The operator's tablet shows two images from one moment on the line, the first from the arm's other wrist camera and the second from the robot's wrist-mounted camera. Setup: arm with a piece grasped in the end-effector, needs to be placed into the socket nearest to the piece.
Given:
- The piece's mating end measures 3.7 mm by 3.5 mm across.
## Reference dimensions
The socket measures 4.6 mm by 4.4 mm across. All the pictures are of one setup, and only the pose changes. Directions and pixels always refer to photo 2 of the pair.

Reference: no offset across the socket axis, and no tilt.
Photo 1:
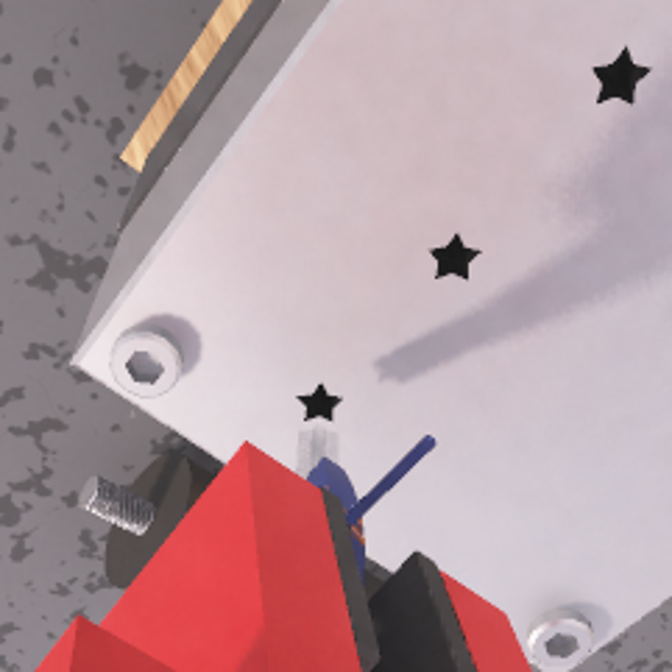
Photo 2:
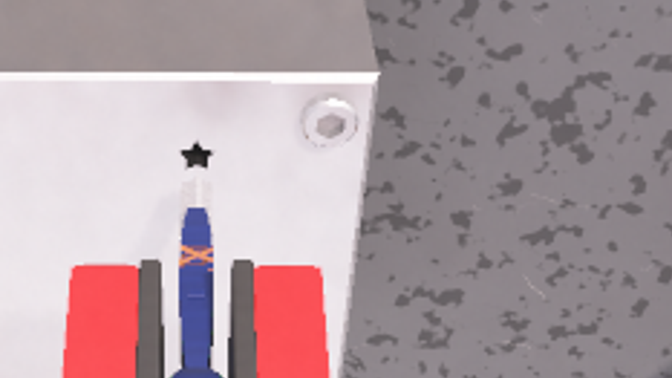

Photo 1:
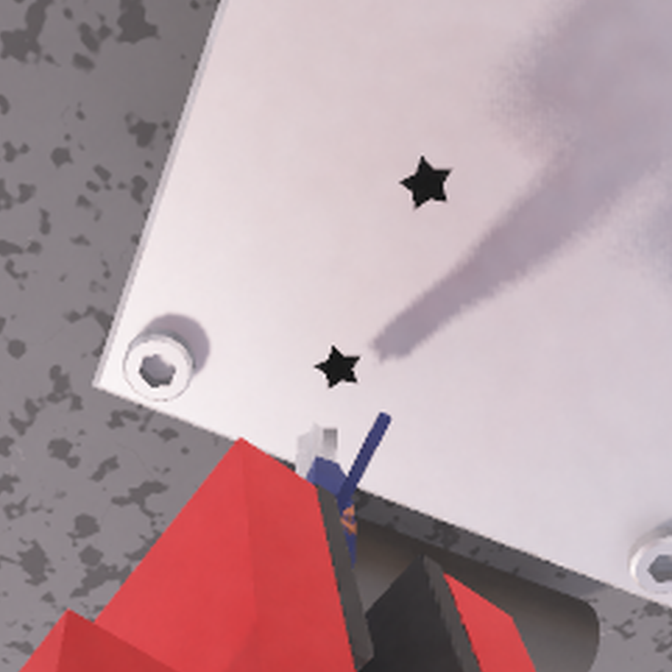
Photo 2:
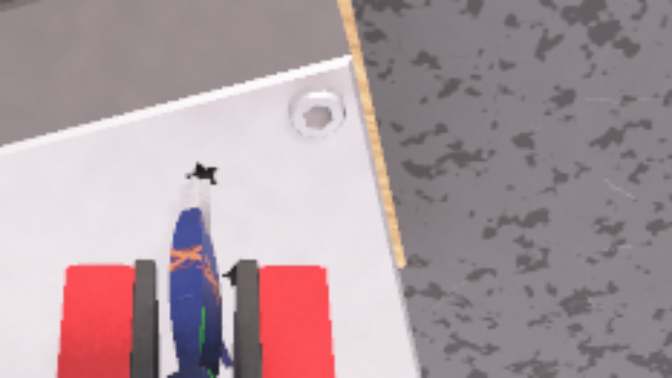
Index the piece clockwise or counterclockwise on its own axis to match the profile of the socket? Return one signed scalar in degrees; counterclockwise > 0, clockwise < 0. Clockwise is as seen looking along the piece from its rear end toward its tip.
-1
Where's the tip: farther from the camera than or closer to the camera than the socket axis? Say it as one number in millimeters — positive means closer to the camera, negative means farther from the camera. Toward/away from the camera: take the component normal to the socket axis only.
4.0
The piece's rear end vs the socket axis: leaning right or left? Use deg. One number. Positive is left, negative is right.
3
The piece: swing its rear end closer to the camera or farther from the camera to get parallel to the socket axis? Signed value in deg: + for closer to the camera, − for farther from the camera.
-2
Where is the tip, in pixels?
(196, 186)
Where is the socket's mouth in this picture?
(202, 176)
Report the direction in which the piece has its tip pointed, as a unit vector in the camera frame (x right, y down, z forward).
[-0.01, -0.69, 0.73]

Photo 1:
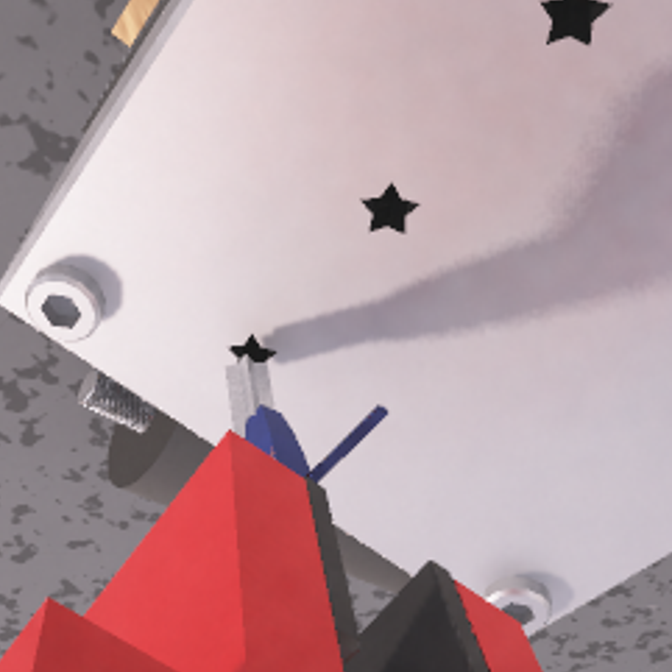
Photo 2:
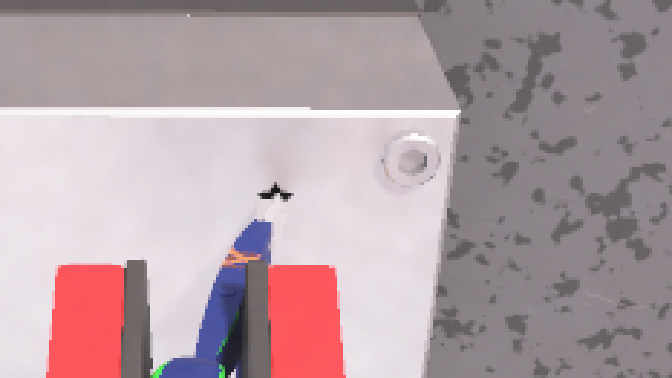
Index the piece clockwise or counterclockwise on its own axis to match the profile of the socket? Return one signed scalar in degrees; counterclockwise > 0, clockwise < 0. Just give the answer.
0
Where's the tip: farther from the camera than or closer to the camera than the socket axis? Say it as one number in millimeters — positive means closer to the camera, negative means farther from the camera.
0.2
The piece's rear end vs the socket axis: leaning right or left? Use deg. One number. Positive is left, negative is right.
17
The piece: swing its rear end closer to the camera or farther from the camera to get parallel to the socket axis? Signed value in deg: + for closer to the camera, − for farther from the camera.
3
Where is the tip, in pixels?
(276, 205)
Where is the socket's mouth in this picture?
(274, 199)
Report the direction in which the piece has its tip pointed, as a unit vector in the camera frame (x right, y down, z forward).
[0.27, -0.59, 0.76]
